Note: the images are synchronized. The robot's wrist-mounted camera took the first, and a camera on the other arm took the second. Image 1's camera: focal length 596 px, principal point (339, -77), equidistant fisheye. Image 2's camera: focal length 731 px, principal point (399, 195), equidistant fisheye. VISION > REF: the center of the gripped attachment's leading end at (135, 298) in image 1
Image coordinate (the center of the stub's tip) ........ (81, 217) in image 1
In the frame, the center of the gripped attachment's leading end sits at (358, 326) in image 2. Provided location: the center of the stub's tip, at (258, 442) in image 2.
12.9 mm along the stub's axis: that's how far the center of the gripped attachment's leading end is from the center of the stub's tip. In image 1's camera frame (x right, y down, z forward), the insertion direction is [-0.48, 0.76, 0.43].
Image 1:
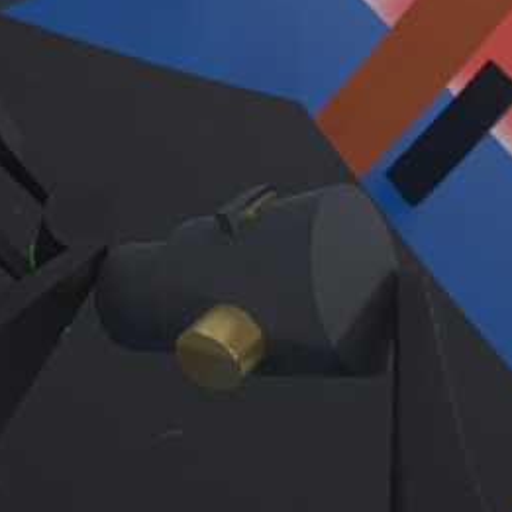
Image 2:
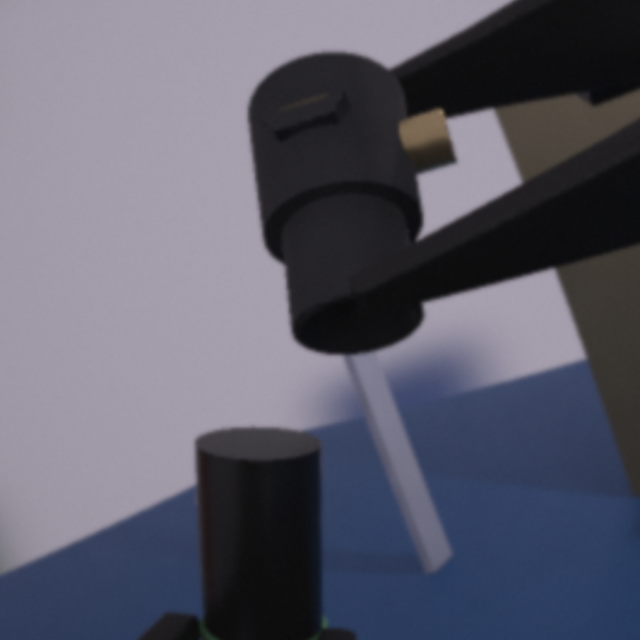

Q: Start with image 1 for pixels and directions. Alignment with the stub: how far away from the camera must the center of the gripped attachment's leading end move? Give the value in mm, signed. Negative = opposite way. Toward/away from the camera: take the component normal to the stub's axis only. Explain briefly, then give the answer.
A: Image 1: leading end at (135, 298), stub at (81, 217)
Image 2: leading end at (358, 326), stub at (258, 442)
Let g be the gap along the axis, d the offset away from image 1's camera, and s the offset to the right in image 1
s ≈ 16.4 mm
In image 1 it looks -10.4 mm out along the axis: 0.46 g + 0.88 d - 0.12 s = -10.4
In image 2 it looks 17.1 mm out along the axis: 0.97 g - 0.02 d + 0.26 s = 17.1
Solving: g = 12.9 mm, d = -16.3 mm
Answer: +16.3

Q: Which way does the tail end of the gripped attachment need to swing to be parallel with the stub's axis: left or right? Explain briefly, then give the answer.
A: Leading end at (135, 298)
30 mm back along its center line: (276, 290)
If it were straight, that would be at (184, 233)
The difference has a component of 114.1 px right
At about 6.79 px/mm, that's 114.1 / 6.79 = 16.8 mm
Its tail end leans asin(16.8 / 30) = 34° that way, so its leading end points left
Answer: Left
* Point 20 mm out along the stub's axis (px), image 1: (99, 172)
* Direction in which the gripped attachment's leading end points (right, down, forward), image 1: [-0.88, 0.36, 0.29]
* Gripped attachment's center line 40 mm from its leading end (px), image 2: (329, 129)
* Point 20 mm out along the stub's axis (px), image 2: (258, 283)
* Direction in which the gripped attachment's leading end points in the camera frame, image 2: [0.17, 0.79, -0.59]
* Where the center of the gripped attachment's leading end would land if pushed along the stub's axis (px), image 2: (357, 411)
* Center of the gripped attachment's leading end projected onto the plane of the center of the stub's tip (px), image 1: (120, 317)
